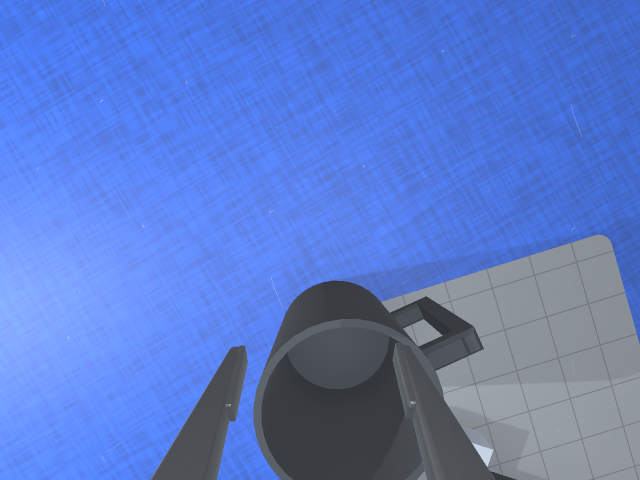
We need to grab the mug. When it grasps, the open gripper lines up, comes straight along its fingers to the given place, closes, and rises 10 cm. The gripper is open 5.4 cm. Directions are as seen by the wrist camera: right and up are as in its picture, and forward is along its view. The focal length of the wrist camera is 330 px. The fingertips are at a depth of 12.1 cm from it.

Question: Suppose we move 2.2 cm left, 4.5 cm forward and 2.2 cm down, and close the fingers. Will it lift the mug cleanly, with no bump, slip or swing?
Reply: Yes.
